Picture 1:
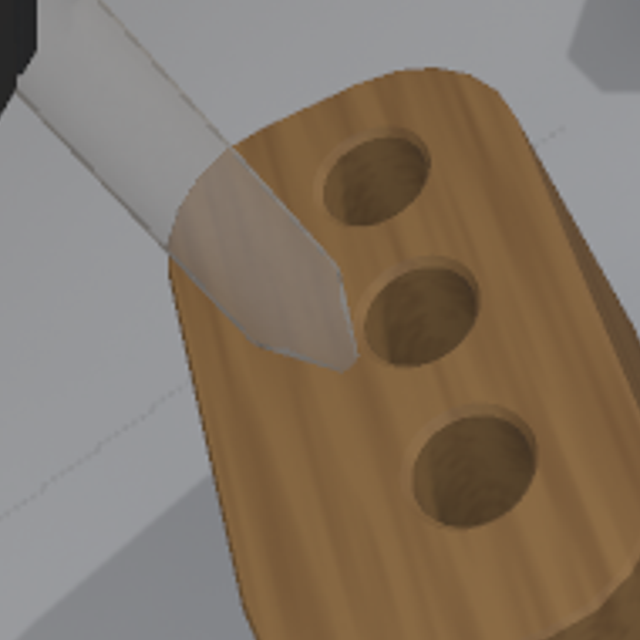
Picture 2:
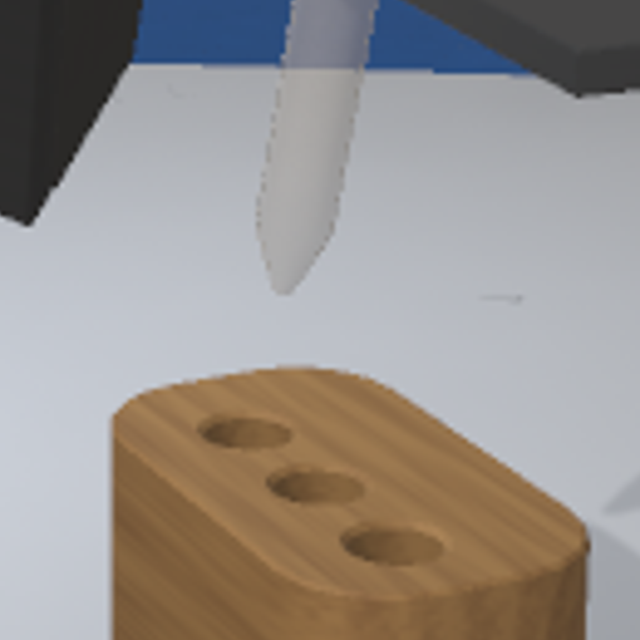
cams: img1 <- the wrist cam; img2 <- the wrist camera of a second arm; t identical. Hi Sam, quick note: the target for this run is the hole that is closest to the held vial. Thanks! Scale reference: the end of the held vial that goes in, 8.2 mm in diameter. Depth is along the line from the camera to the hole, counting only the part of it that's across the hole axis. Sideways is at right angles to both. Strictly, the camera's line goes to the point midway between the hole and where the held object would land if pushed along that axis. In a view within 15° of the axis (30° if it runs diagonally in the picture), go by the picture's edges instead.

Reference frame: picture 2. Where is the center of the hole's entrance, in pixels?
x=248, y=429
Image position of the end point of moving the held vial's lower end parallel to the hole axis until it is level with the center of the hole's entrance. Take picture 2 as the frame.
x=280, y=427
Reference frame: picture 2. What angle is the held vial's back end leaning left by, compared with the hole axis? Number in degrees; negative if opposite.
-9
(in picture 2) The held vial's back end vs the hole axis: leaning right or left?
Right
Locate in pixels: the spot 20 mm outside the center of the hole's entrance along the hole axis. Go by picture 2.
x=250, y=252
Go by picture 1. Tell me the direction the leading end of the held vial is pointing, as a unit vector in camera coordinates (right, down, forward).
[0.59, 0.66, 0.47]
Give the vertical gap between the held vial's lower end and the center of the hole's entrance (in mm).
15.4 mm
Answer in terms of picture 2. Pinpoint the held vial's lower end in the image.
x=282, y=291
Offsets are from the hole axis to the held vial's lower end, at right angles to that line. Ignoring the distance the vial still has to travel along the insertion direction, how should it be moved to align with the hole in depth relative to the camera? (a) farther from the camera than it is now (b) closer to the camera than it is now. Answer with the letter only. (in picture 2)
b
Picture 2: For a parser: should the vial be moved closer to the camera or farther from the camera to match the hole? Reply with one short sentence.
It should be moved closer to the camera.
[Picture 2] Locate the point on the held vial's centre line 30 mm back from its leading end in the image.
x=331, y=19
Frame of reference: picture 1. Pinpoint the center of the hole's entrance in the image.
x=467, y=465
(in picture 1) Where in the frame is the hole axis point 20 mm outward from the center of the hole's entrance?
x=365, y=314
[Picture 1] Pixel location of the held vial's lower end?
x=345, y=359
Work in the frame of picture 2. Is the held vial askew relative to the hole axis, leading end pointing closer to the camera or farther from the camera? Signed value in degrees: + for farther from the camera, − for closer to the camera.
1
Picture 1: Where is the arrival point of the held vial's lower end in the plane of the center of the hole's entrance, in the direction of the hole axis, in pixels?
x=425, y=472
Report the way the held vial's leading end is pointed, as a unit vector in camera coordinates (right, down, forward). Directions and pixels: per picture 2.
[-0.12, 0.92, 0.38]
